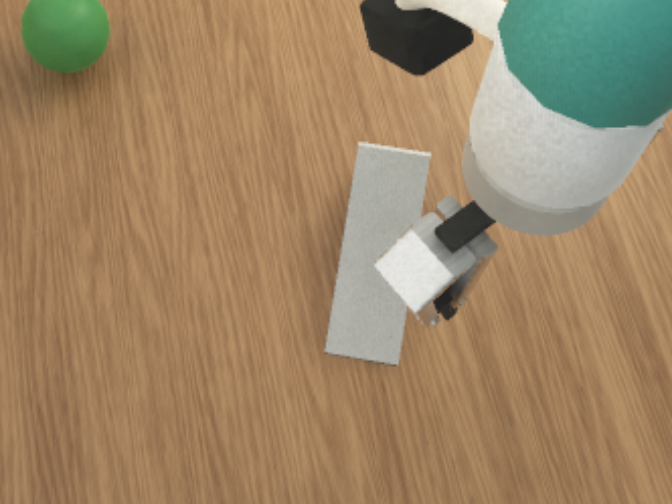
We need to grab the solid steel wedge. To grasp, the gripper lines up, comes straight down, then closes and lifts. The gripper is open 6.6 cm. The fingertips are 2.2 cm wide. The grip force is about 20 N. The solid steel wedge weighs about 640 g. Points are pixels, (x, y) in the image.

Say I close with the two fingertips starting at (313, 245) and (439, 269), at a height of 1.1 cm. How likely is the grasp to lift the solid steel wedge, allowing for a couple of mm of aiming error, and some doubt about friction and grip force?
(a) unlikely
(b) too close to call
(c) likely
c
